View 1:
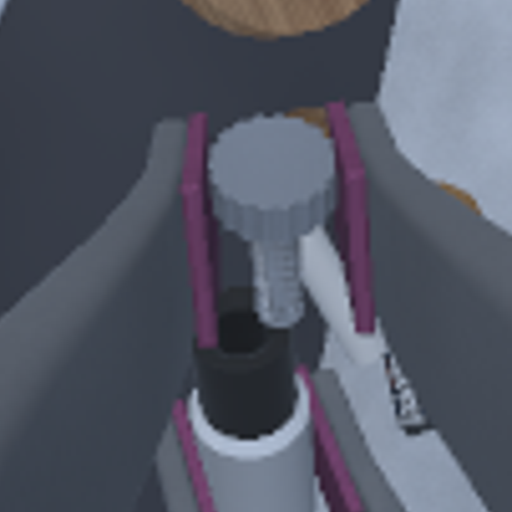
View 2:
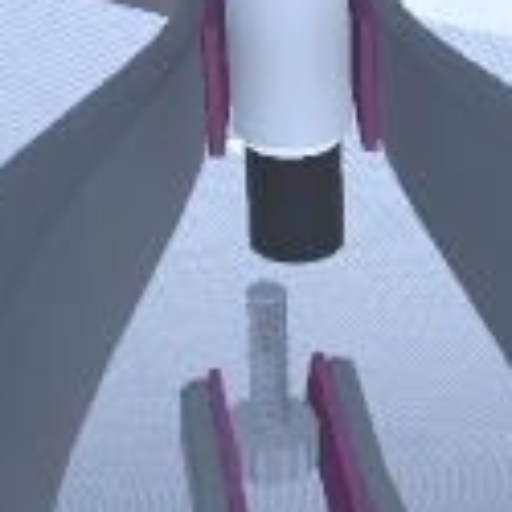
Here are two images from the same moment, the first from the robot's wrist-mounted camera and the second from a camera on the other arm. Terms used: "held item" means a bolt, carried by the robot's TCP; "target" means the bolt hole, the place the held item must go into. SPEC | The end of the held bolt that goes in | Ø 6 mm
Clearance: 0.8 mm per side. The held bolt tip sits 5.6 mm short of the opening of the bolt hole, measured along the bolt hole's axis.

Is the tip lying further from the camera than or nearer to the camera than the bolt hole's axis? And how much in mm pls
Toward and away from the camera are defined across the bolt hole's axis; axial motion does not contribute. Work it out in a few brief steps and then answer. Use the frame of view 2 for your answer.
View 2: tip at [266, 289], bolt hole at [297, 241]
View 1: tip at [279, 309], bolt hole at [239, 325]
Let g be the gap along the axis, d the offset away from view 2's camera, and s the offset to the right in view 2
s ≈ -4.8 mm
In view 2 it looks 6.6 mm out along the axis: 0.88 g - 0.47 d - 0.01 s = 6.6
In view 1 it looks 1.3 mm out along the axis: 0.62 g + 0.78 d - 0.12 s = 1.3
Solving: g = 5.6 mm, d = -3.5 mm
Final answer: 3.5 mm nearer
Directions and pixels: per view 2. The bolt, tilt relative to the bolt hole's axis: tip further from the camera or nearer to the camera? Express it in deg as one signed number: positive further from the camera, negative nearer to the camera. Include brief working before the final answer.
Tip at [266, 289]
20 mm back along its center line: [270, 413]
If it were straight, that would be at [272, 410]
The difference has a component of 3.3 px nearer to the camera
At about 4.35 px/mm, that's 3.3 / 4.35 = 0.8 mm
Its rear end leans asin(0.8 / 20) = 2° that way, so its tip points further from the camera
Final answer: +2
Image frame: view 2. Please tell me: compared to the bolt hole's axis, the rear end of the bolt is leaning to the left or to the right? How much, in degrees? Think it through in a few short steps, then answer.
Tip at [266, 289]
20 mm back along its center line: [270, 413]
If it were straight, that would be at [272, 410]
The difference has a component of 2.1 px to the left
At about 6.73 px/mm, that's 2.1 / 6.73 = 0.3 mm
Its rear end leans asin(0.3 / 20) = 1° that way, so its tip points to the right
Final answer: 1° left
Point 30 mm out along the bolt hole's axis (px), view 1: [217, 160]
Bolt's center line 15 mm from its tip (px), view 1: [275, 231]
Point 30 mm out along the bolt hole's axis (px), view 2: [304, 419]
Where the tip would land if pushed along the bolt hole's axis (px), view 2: [264, 254]
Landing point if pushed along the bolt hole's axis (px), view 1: [282, 337]
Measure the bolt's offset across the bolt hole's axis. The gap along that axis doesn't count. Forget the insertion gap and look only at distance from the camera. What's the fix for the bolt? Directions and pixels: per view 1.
Move it away from the camera.
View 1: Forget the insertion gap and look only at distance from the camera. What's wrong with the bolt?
Too close to the camera.
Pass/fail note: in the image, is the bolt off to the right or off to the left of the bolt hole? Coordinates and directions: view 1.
Off to the right
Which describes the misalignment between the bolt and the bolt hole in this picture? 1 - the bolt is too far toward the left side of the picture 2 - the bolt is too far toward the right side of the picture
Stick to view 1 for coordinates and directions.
2
